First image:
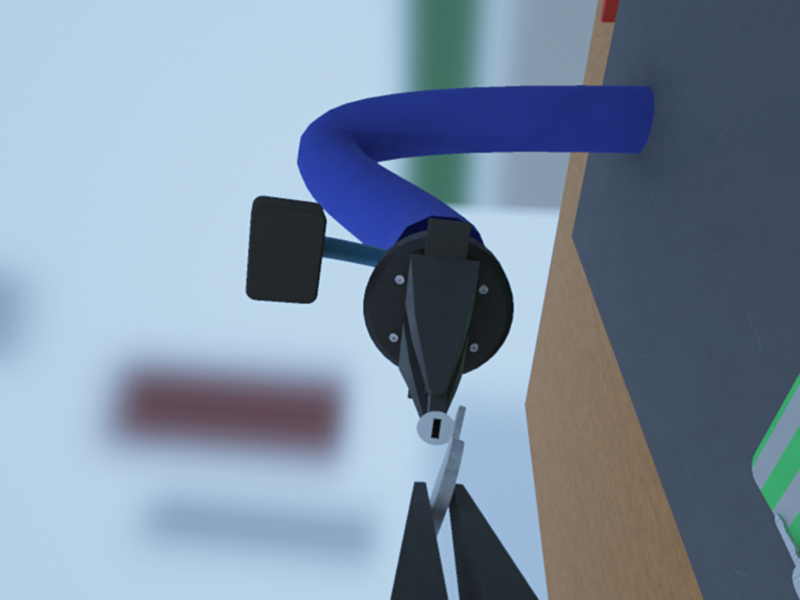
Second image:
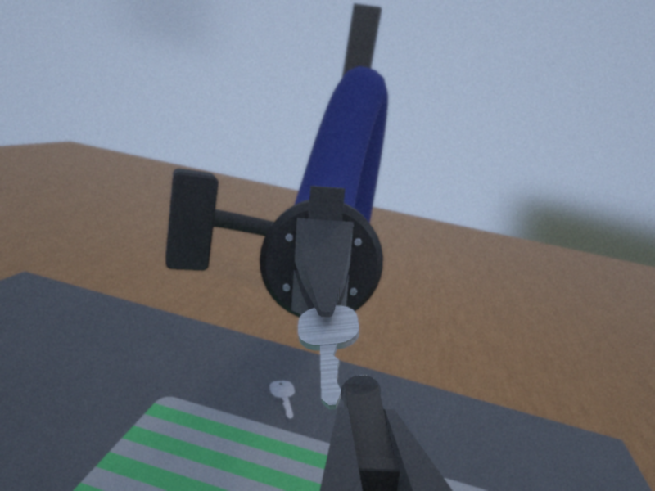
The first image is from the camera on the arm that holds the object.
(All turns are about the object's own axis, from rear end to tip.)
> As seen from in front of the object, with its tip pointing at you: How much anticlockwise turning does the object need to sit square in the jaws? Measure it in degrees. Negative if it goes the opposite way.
-9.8
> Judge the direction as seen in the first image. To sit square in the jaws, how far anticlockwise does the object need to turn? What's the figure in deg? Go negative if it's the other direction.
9.8
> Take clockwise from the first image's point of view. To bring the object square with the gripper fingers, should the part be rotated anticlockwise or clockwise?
Anticlockwise
